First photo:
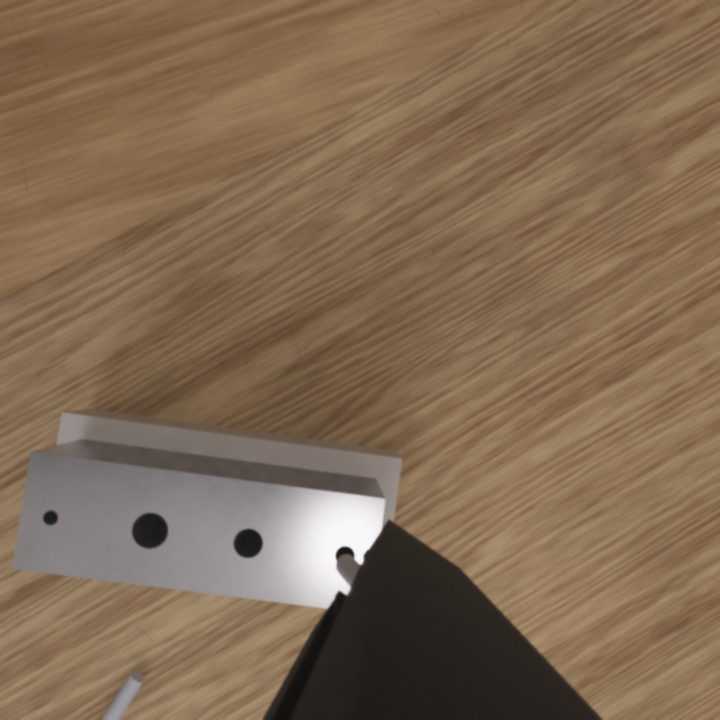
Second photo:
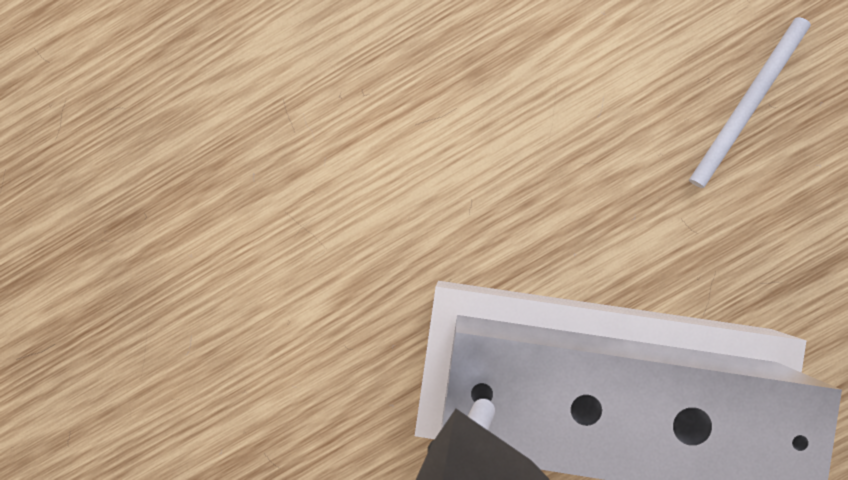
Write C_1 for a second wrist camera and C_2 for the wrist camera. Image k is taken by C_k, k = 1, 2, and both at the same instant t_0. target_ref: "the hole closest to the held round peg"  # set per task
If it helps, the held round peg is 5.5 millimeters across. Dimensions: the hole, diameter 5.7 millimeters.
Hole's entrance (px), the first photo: [345, 555]
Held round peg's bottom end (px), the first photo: [345, 565]
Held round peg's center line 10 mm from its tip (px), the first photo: [354, 574]
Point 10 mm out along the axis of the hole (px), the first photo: [345, 567]
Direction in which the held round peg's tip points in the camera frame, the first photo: [-0.23, 0.10, 0.97]
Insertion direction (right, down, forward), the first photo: [-0.05, 0.03, 1.00]
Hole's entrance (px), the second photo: [482, 394]
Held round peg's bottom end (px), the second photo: [483, 410]
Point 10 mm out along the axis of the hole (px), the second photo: [483, 404]
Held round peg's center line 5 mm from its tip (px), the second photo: [480, 417]
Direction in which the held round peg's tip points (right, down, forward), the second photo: [0.24, -0.09, 0.97]
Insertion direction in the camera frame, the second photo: [0.06, -0.01, 1.00]
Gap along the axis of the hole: 12 mm
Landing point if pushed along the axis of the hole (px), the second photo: [482, 397]
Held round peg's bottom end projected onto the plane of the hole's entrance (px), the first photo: [344, 552]
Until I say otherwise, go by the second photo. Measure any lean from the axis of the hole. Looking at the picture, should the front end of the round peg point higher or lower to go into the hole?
lower
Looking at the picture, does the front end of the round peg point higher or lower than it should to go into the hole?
higher
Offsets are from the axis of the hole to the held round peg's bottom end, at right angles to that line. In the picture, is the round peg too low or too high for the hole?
It's too low in the picture.
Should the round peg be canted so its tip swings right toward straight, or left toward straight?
Left
